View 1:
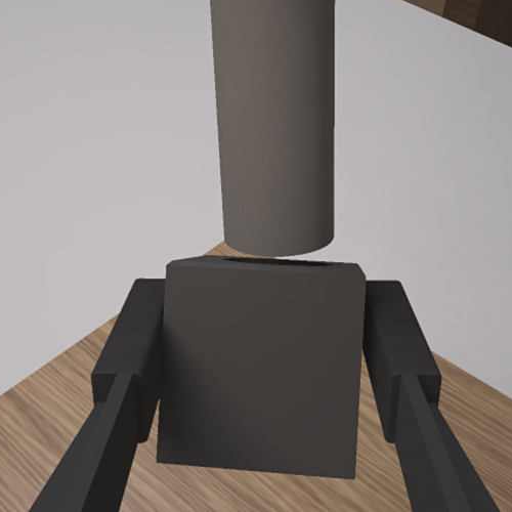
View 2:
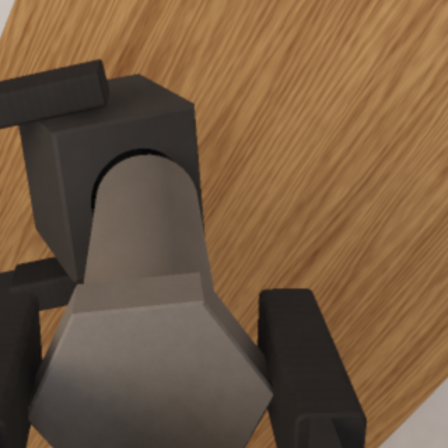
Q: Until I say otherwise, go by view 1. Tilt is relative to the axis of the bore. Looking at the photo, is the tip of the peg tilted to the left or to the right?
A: To the right.
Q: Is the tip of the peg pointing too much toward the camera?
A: No
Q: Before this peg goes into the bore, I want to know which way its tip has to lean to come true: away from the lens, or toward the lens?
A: Toward the lens
